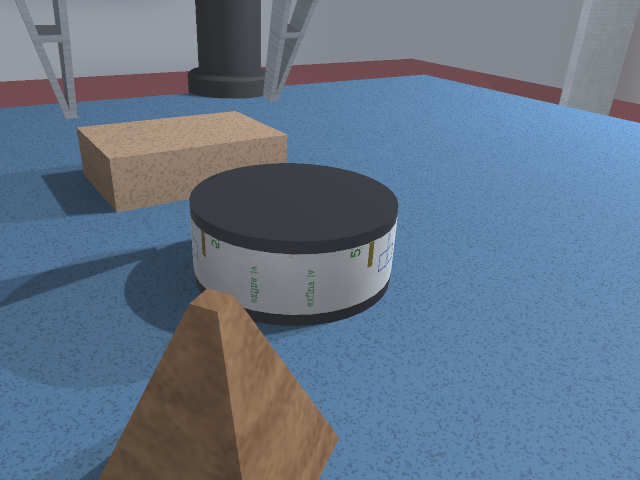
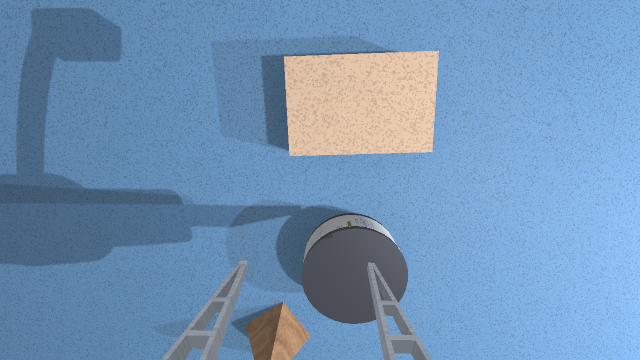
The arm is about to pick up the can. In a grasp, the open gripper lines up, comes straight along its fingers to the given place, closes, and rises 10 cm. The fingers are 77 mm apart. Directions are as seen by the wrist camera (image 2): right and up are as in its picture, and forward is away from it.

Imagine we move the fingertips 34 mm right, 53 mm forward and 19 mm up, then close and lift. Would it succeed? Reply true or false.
false
